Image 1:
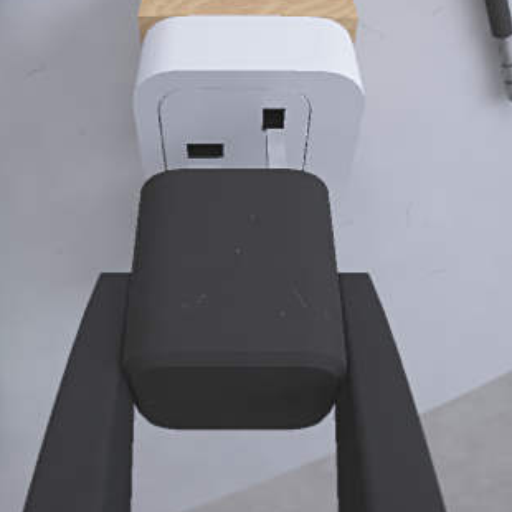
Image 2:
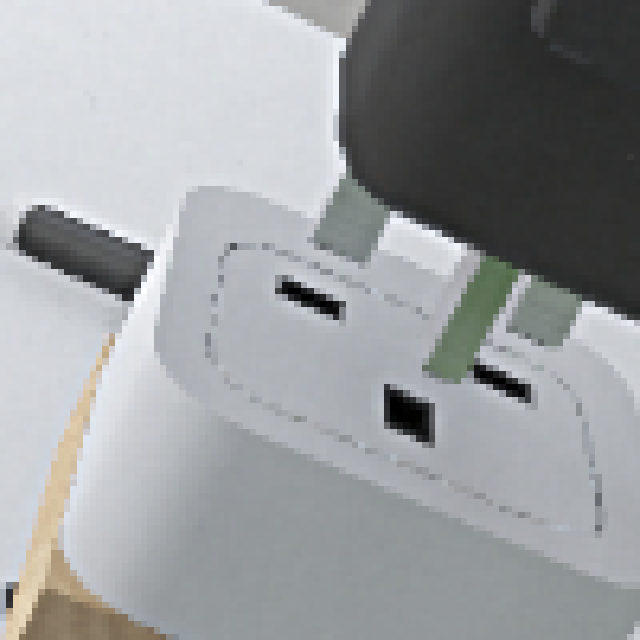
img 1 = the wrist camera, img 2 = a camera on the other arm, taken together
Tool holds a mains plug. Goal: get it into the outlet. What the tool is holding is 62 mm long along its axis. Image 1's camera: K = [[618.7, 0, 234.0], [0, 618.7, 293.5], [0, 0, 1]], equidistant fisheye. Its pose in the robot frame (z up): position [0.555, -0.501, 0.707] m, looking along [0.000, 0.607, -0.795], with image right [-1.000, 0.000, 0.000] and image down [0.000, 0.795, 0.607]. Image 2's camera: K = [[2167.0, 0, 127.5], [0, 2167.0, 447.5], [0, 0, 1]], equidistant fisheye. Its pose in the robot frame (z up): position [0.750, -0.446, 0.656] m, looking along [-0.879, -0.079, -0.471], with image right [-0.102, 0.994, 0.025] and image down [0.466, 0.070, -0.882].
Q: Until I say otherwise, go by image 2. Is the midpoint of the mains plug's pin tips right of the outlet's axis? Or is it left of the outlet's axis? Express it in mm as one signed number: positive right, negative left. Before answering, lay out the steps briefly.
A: Leading end at [435, 330], outlet at [408, 380]
Gap along the axis ≈ 6.1 mm
Pushed straight in, it lands at [408, 380]
Its miss has a component of 0.2 px left
Scale that way ≈ 10.02 px/mm
Offset = 0.2 / 10.02 = 0.0 mm
Answer: 0.0
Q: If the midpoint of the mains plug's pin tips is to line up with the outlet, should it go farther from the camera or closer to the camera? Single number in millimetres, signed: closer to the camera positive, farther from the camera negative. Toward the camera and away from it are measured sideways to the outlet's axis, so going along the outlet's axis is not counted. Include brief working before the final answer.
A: Image 2: leading end at [435, 330], outlet at [408, 380]
Image 1: leading end at [234, 168], outlet at [234, 150]
Let g be the gap along the axis, d the offset away from image 2's camera, and s the offset to the right in image 2
s ≈ 0.0 mm
In image 2 it looks 5.7 mm out along the axis: 0.92 g + 0.39 d = 5.7
In image 1 it looks 0.0 mm across the axis (right is positive): 0.98 d - 0.22 s = 0.0
Solving: g = 6.2 mm, d = 0.0 mm
Answer: 0.0
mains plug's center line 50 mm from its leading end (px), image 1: [234, 348]
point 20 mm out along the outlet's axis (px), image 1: [234, 211]
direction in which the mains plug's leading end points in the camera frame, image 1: [0.00, -0.85, 0.52]
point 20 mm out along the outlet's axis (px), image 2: [499, 212]
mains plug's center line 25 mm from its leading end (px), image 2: [551, 113]
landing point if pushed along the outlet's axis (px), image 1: [234, 150]
